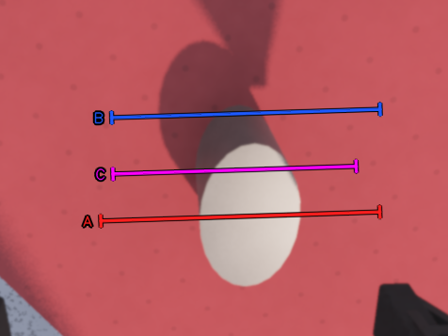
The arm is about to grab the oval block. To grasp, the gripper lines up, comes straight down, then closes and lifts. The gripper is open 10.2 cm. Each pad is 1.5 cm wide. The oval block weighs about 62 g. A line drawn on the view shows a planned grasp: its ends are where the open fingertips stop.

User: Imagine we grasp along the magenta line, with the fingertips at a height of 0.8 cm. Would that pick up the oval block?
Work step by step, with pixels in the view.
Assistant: Open fingertips: (112, 174) and (356, 166)
Way in: clear.
The fingers overlap it by 3.5 cm from their tips.
Width at the pads: 3.4 cm
Once gripped, the pads press on it head-on.
Weight: about 62 g
Center of mass: (242, 190), 0.3 cm horizontally from the middle of where it's gripped
The pads can hold that.
Answer: Yes
